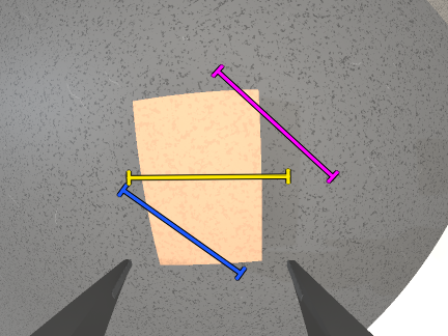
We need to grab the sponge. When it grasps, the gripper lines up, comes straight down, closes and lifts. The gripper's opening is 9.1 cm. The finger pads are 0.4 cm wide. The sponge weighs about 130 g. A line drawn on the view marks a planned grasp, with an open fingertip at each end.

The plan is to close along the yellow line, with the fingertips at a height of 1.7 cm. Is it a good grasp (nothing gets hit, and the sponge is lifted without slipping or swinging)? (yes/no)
yes
